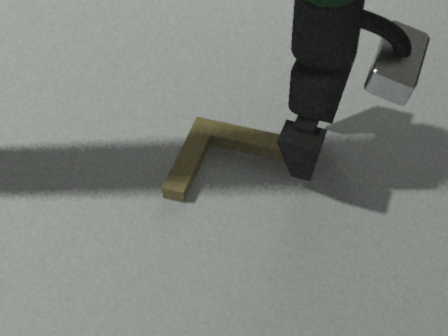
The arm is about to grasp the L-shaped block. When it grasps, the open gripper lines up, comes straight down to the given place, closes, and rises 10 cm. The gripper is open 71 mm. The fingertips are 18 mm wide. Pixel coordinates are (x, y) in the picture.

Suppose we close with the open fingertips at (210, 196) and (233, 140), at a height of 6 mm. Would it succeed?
No.
